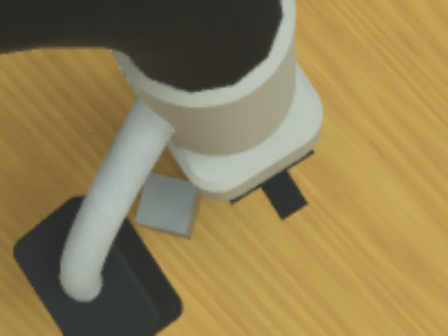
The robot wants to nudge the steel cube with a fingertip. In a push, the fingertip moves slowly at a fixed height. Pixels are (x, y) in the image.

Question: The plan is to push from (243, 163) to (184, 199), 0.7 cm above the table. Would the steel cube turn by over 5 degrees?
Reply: No
